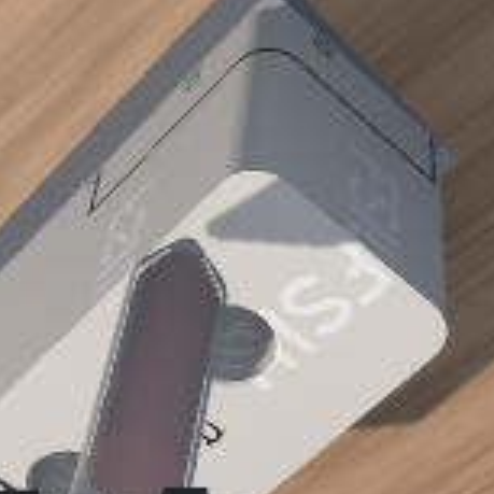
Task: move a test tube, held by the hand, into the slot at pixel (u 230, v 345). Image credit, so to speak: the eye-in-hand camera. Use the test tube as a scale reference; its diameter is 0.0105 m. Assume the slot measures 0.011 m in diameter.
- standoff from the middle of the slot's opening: 2.5 mm
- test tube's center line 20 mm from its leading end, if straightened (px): (170, 353)
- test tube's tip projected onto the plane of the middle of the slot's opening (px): (190, 235)

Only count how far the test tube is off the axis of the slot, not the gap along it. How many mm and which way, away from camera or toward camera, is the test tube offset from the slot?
14.0 mm toward the camera.

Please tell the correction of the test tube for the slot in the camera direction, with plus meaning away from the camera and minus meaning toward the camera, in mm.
+14.0 mm

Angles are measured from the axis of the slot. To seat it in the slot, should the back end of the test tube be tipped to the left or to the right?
right

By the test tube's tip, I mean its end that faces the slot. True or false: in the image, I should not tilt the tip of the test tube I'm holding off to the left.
False

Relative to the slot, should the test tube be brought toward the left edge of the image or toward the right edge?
It should be brought toward the right edge.
